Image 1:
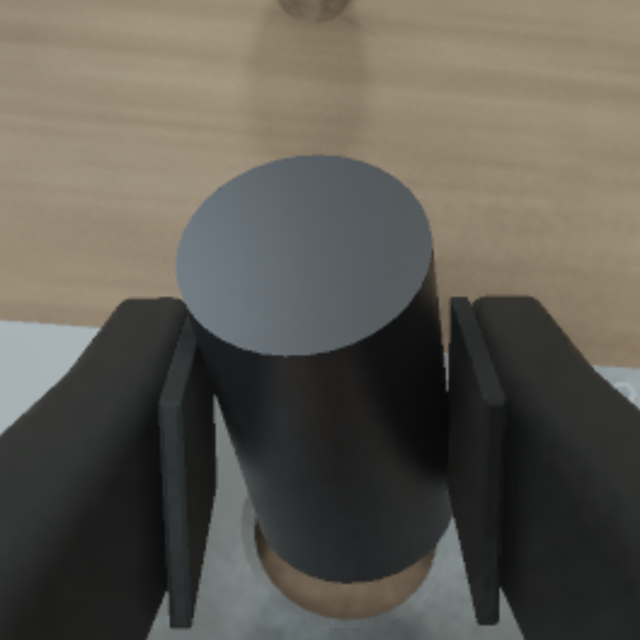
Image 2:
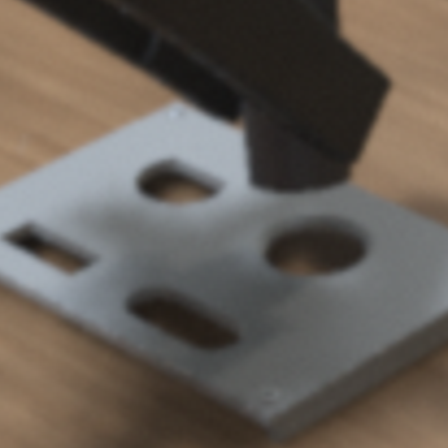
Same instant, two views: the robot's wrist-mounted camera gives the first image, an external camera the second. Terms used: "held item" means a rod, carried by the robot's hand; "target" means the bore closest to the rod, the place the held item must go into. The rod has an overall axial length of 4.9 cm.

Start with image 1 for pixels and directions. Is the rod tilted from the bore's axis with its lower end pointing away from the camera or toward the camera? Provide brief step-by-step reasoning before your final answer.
Lower end at (355, 492)
30 mm back along its center line: (326, 359)
If it were straight, that would be at (376, 389)
The difference has a component of 23.1 px away from the camera
At about 7.73 px/mm, that's 23.1 / 7.73 = 3.0 mm
Its rear end leans asin(3.0 / 30) = 6° that way, so its lower end points toward the camera
So: toward

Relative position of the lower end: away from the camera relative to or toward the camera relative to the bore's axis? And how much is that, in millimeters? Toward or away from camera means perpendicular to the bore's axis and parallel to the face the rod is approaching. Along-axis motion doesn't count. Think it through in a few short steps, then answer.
Image 1: lower end at (355, 492), bore at (347, 526)
Image 2: lower end at (300, 177), bore at (314, 244)
Let g be the gap along the axis, d the offset away from image 1's camera, and s the offset to the right in image 1
s ≈ 0.2 mm
In image 1 it looks 4.7 mm out along the axis: 0.37 g + 0.93 d = 4.7
In image 2 it looks 16.9 mm out along the axis: 0.86 g + 0.3 d - 0.41 s = 16.9
Solving: g = 20.9 mm, d = -3.3 mm
So: toward, 3.3 mm

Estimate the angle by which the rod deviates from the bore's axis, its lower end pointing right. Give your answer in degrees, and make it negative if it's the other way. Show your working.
Lower end at (355, 492)
30 mm back along its center line: (326, 359)
If it were straight, that would be at (376, 389)
The difference has a component of 55.1 px left
At about 8.71 px/mm, that's 55.1 / 8.71 = 6.3 mm
Its rear end leans asin(6.3 / 30) = 12° that way, so its lower end points right
So: 12
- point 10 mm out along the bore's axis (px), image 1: (352, 500)
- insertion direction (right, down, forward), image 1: [-0.09, 0.42, 0.90]
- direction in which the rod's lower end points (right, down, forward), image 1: [0.10, 0.53, 0.84]
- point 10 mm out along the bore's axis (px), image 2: (312, 211)
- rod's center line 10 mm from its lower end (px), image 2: (297, 139)
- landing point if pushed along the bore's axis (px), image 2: (304, 249)
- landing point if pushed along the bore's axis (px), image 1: (344, 548)
